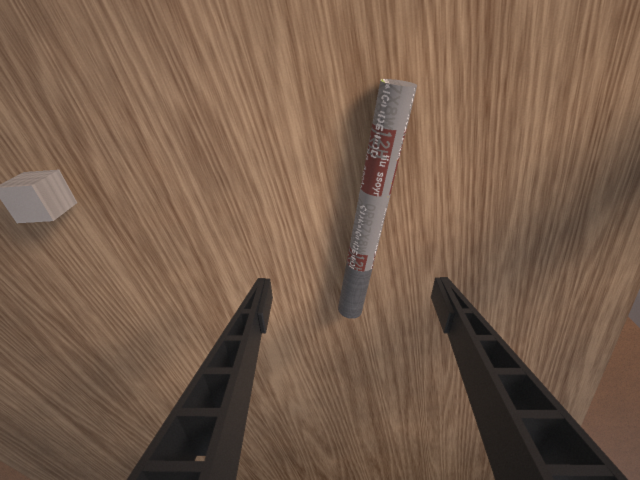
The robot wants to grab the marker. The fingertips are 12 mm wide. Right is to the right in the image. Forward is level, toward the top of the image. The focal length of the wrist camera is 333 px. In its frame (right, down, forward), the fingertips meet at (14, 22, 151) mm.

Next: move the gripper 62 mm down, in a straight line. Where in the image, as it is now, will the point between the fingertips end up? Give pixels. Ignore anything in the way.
(345, 218)

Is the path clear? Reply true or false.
false

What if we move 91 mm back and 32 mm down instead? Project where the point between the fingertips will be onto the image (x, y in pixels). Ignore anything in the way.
(341, 354)

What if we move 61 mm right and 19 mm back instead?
(474, 318)
